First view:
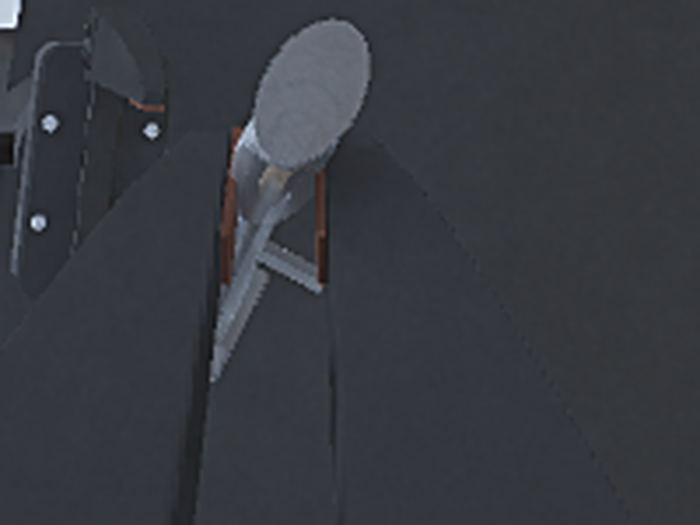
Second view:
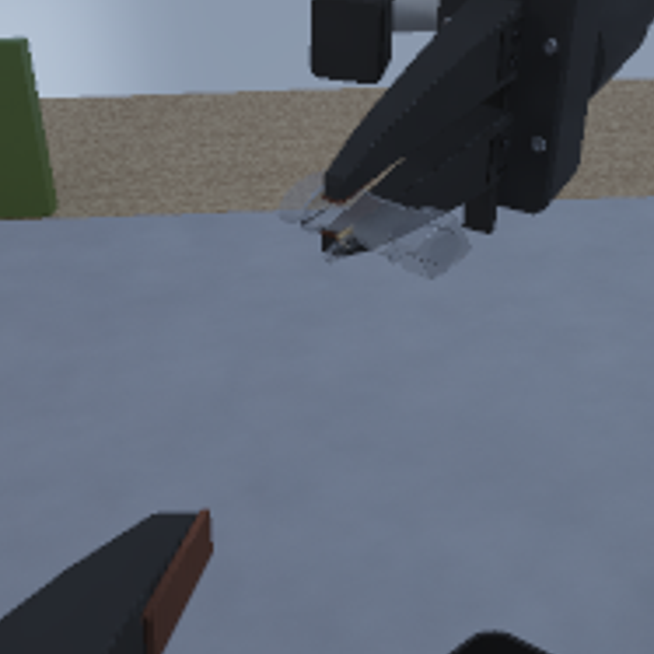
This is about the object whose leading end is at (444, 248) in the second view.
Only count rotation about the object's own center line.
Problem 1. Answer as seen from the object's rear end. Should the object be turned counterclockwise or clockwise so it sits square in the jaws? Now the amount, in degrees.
Counterclockwise, 24 degrees

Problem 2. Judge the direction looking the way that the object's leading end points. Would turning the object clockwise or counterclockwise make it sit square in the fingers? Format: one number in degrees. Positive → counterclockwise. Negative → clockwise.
24

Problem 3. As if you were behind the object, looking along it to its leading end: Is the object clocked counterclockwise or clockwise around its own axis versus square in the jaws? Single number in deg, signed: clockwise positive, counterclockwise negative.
24

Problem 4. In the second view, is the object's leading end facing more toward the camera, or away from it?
Toward

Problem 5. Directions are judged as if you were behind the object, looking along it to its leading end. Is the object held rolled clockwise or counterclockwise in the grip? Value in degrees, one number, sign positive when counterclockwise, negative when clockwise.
-24
